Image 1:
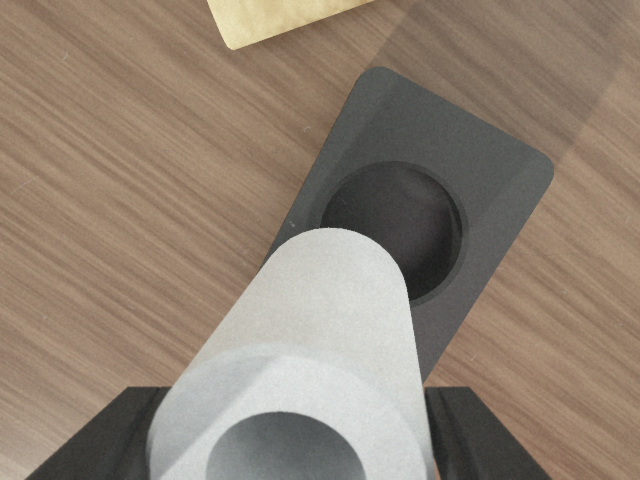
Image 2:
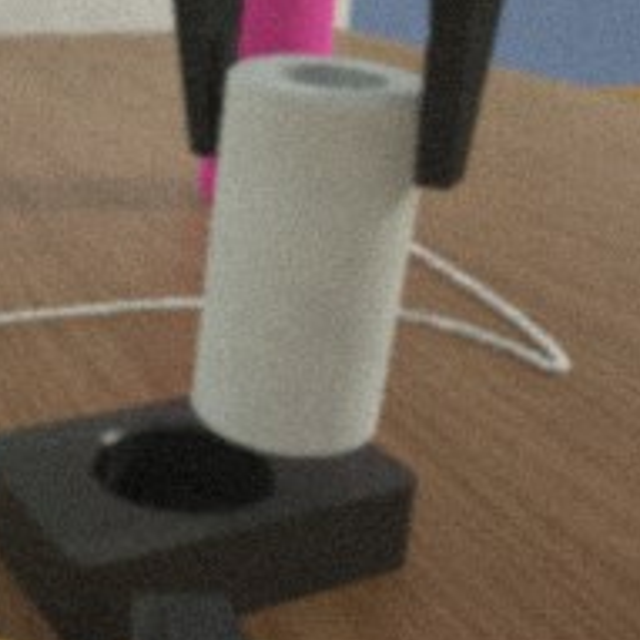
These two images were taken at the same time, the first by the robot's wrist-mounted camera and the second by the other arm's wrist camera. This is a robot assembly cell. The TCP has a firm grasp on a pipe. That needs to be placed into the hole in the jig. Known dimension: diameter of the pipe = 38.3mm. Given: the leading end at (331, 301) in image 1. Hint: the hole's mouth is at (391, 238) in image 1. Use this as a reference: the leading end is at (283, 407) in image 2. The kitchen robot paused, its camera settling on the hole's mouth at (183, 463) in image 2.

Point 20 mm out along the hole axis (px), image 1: (399, 260)
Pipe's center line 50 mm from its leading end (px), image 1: (305, 403)
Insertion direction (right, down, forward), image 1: [0.03, -0.25, 0.97]
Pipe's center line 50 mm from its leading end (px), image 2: (316, 181)
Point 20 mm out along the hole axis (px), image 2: (187, 377)
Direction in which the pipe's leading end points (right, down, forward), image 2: [-0.05, 0.92, 0.39]
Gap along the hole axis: 13 mm
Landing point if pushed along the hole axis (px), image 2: (279, 462)
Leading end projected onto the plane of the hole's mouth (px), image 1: (331, 285)
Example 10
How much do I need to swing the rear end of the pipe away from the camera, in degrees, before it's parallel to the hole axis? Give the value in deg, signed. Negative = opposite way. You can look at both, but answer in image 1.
2
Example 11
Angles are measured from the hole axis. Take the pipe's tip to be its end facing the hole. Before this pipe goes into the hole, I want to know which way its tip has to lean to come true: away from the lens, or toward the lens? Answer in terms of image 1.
Toward the lens
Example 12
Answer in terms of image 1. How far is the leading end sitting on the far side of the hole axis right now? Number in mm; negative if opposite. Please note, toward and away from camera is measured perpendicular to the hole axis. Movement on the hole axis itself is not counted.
11
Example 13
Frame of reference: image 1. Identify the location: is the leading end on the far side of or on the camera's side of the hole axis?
Far side
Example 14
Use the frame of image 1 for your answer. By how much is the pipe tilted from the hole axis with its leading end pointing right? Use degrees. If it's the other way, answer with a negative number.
4
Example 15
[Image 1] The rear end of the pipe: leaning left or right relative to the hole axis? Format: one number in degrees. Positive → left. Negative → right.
4
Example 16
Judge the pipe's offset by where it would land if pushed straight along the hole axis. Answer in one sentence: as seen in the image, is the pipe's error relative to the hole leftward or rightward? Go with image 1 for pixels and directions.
Its error is leftward.
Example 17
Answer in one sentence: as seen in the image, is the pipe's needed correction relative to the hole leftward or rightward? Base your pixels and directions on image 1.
Its needed correction is rightward.
